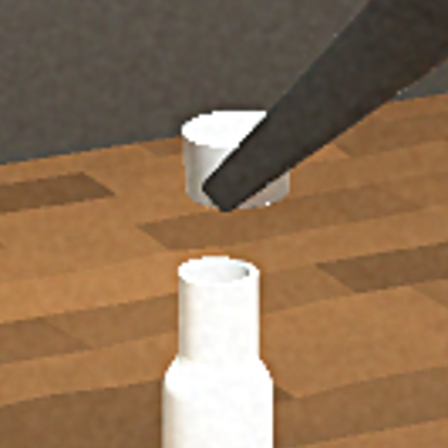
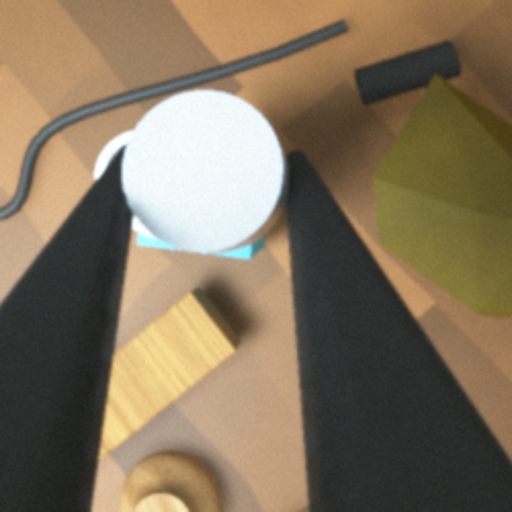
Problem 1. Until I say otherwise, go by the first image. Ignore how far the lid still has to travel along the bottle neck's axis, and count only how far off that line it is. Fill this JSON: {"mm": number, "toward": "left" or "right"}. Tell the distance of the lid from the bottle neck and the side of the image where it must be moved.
{"mm": 4.1, "toward": "left"}
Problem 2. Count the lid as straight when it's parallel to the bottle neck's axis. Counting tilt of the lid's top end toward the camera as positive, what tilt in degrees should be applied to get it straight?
-3°
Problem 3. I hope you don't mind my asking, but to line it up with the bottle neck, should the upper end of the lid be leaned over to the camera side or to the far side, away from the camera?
Far side
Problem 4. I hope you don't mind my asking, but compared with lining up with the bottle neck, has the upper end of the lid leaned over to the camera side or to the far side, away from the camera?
Camera side
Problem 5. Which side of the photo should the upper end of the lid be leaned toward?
The right.
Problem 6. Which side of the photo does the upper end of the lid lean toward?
The left.
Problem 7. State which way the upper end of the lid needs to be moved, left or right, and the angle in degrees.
Right, 3 degrees
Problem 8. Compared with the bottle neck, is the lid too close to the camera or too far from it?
Too far
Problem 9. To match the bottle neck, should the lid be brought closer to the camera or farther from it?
Closer
